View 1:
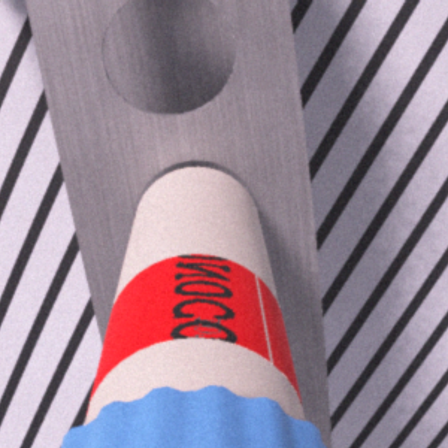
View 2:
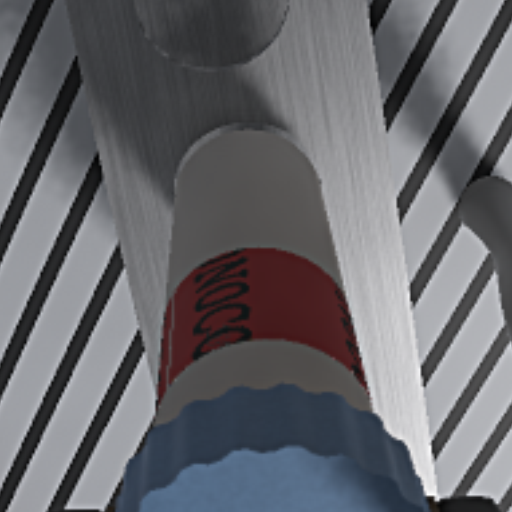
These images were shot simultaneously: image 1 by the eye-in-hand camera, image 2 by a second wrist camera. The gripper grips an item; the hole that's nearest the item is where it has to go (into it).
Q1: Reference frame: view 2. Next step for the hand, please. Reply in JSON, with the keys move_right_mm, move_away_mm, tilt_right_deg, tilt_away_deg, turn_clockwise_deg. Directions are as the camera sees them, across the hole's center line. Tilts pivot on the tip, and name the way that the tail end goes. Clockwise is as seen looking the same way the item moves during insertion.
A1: {"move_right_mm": 0.0, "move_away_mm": 0.1, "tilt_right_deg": 0, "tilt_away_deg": 0, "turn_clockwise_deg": 0}
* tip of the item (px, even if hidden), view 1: (196, 225)
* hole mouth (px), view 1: (196, 220)
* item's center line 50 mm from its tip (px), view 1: (196, 322)
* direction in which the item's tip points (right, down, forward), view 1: [0.01, -0.54, 0.84]
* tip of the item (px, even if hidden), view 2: (248, 197)
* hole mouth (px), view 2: (248, 192)
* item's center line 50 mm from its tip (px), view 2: (256, 318)
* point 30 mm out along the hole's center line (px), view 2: (252, 256)
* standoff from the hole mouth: 0.3 cm
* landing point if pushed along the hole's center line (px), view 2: (248, 192)
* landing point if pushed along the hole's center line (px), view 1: (196, 221)
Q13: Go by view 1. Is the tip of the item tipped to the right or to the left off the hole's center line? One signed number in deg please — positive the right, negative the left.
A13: 0.1
